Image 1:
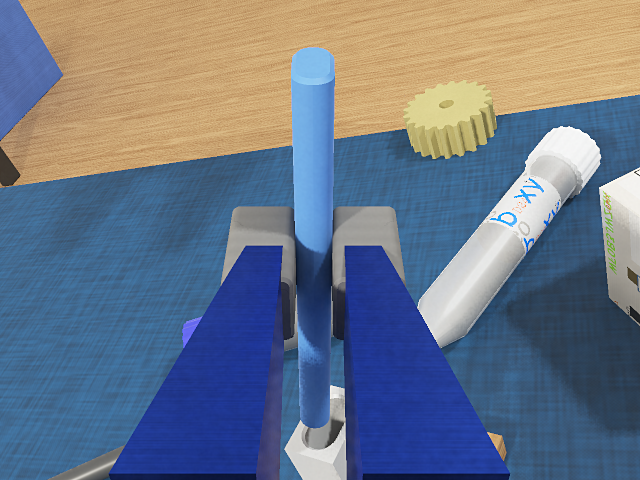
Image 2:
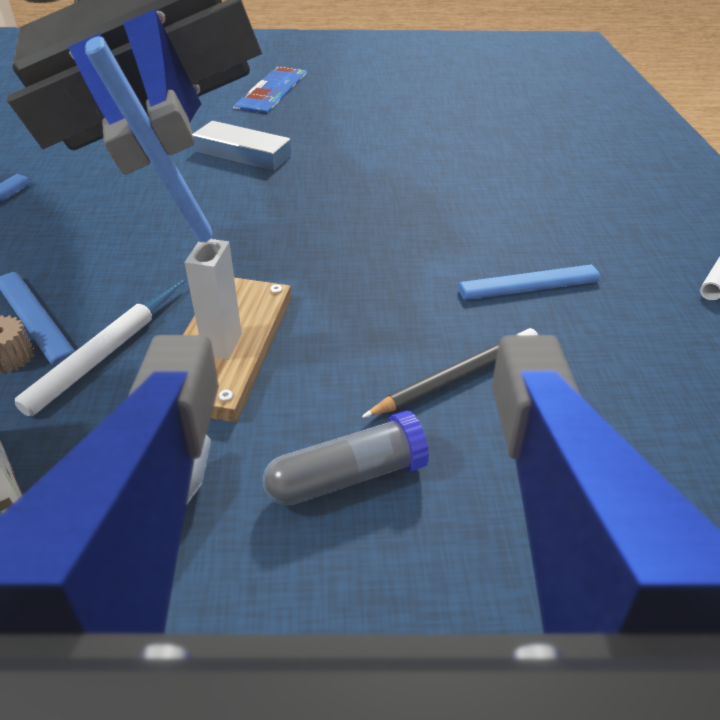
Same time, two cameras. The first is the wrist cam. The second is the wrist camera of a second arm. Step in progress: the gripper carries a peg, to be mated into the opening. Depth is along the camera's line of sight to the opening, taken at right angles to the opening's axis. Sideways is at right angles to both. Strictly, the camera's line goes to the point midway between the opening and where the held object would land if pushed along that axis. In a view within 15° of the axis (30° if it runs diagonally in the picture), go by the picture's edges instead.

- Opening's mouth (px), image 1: [326, 421]
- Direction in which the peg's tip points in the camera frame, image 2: [0.27, 0.62, 0.74]
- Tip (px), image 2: [205, 234]
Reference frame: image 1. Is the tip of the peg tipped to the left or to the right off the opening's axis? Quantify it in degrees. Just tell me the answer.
Left, 17°
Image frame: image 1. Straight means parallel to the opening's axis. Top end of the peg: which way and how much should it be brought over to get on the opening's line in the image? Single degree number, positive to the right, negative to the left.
-17°
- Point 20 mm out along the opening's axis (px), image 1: [295, 361]
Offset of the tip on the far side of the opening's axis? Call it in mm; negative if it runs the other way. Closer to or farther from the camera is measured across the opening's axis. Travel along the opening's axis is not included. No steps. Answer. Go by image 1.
-1.1
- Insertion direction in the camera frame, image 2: [-0.02, 0.72, 0.69]
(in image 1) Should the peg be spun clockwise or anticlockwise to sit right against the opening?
clockwise
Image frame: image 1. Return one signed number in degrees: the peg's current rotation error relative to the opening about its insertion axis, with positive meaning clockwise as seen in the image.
-28
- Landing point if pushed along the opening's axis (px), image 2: [207, 249]
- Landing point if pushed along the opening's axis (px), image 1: [325, 426]
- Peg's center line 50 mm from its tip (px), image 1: [313, 206]
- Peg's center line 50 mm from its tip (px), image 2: [136, 117]
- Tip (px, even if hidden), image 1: [314, 406]
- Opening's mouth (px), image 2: [207, 251]
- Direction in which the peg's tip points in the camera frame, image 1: [0.00, 0.79, 0.62]
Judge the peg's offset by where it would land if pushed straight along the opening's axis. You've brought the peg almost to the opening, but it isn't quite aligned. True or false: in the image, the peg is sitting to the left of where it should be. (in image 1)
True
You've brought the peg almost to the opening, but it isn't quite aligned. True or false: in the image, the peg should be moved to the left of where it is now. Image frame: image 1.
False
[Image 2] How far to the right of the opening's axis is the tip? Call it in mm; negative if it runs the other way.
0.2
